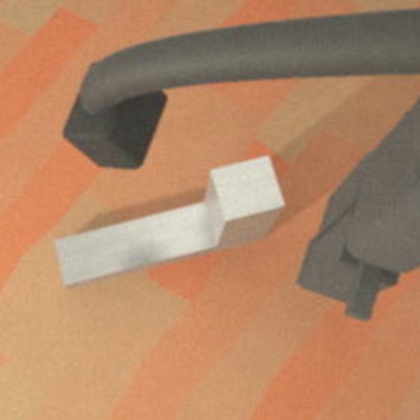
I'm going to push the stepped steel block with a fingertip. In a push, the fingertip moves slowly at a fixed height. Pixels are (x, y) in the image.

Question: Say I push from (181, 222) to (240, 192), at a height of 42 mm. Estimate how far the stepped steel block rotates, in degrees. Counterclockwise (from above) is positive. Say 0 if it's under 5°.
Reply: 0
